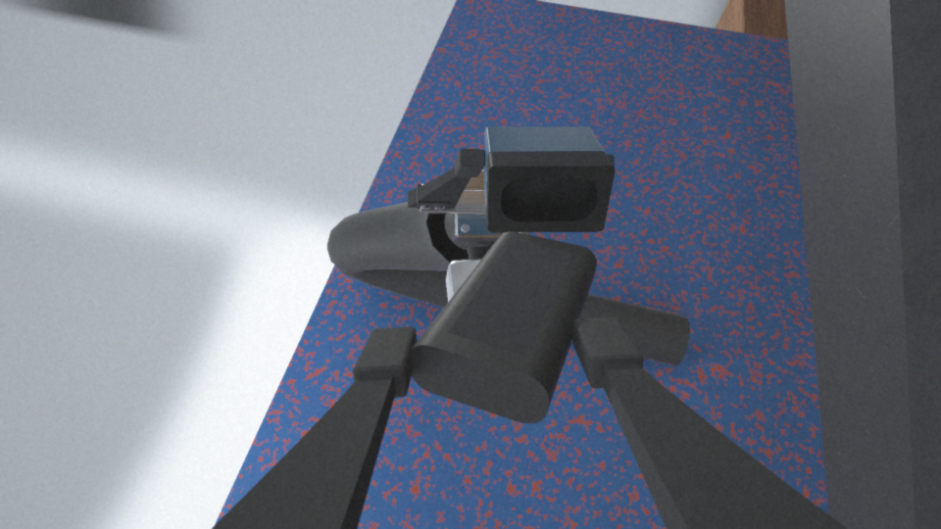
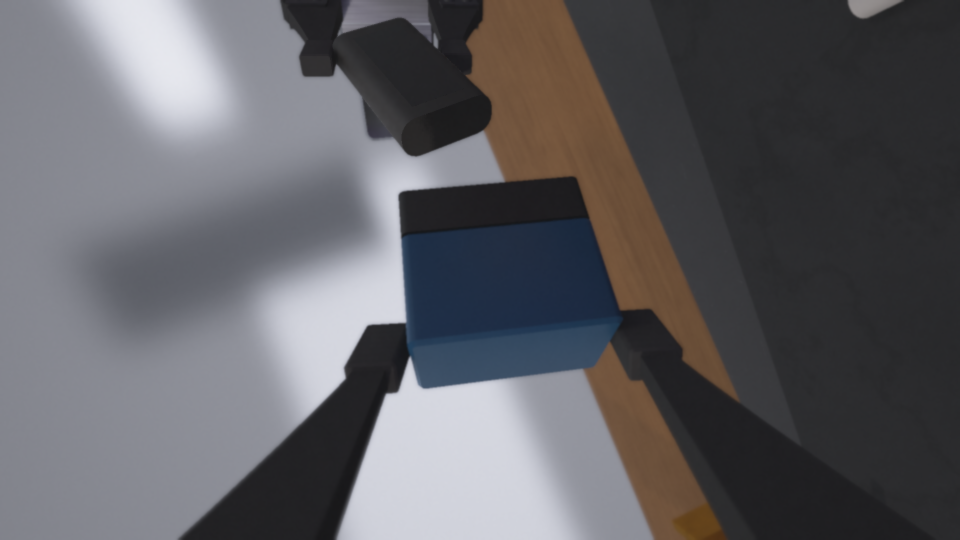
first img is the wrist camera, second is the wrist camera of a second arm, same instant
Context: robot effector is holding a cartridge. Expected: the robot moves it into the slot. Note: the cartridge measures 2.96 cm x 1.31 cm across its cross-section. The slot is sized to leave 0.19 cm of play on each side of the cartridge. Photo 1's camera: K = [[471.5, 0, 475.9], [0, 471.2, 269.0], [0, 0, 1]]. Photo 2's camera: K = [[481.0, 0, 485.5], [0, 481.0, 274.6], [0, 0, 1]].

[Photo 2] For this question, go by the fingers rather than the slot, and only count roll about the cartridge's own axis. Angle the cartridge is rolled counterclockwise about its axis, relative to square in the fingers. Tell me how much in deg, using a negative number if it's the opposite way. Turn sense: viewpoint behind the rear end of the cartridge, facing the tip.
-5
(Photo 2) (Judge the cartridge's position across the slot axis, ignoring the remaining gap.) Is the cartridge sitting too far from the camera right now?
No
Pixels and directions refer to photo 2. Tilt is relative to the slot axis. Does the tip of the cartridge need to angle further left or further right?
Further left
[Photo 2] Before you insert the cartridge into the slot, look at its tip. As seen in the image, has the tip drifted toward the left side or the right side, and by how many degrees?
The right side, 23 degrees
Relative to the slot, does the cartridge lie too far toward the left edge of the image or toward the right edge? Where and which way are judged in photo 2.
It lies too far toward the left edge.
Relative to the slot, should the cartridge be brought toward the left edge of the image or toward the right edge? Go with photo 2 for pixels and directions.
It should be brought toward the right edge.
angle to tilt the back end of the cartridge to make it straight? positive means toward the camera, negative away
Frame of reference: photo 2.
+2°
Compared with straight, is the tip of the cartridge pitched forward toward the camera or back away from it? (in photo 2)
The tip is pitched forward toward the camera.
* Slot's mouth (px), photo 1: (549, 200)
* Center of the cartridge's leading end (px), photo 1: (544, 258)
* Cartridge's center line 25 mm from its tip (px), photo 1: (518, 305)
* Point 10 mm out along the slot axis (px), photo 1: (553, 214)
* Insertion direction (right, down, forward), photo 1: [-0.02, -0.59, 0.80]
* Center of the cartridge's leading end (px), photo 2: (448, 126)
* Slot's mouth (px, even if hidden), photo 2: (487, 218)
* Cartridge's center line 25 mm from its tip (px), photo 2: (410, 84)
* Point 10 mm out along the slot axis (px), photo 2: (482, 188)
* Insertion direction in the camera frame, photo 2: [0.14, 0.84, -0.52]
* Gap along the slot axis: 35.0 mm
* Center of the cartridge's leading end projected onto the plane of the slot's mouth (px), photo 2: (462, 220)
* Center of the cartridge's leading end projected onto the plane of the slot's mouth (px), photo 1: (530, 200)
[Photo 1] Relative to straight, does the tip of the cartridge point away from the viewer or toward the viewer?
away
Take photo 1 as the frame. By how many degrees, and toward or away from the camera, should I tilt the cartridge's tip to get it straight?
12 degrees, toward the camera.
